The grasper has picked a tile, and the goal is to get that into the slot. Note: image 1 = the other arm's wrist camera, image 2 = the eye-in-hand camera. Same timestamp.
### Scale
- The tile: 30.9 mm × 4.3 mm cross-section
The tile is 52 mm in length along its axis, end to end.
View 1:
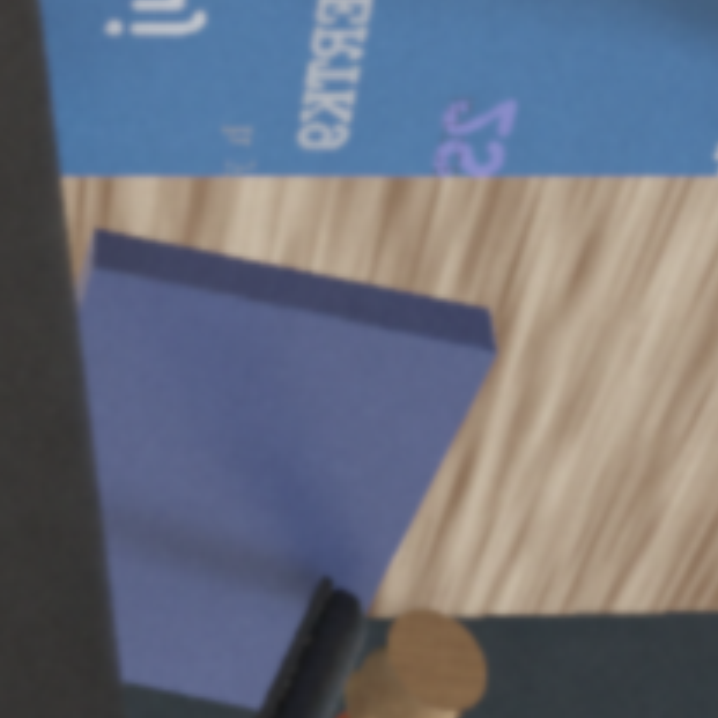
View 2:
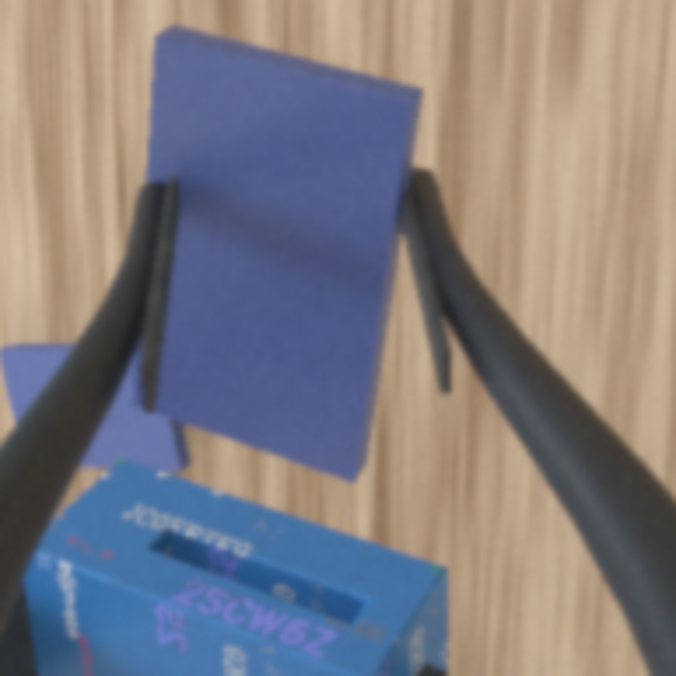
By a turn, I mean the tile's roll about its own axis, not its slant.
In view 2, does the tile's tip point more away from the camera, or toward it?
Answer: Away
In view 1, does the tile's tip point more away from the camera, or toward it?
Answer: Toward
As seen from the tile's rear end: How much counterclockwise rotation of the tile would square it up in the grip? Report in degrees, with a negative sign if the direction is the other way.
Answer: 25
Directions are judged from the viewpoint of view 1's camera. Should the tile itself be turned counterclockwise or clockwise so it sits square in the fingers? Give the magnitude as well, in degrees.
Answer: Clockwise, 25°
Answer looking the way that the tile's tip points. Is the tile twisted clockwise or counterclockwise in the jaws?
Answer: Clockwise
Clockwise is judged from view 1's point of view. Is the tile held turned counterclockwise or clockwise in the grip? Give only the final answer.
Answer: Counterclockwise
